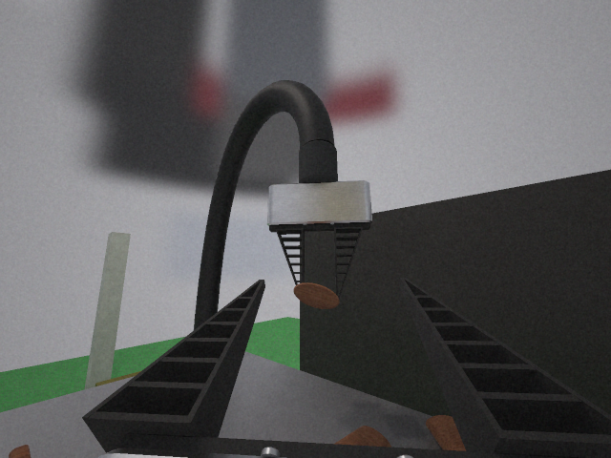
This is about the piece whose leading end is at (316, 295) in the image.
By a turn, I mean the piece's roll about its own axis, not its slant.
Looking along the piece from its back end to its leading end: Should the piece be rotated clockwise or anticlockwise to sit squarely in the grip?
clockwise

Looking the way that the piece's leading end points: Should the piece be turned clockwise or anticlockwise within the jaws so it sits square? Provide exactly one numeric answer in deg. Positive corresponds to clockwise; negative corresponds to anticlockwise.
+17

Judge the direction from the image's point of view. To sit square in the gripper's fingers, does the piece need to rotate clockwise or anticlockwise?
anticlockwise

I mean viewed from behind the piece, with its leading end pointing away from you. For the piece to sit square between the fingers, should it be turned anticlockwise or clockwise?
clockwise
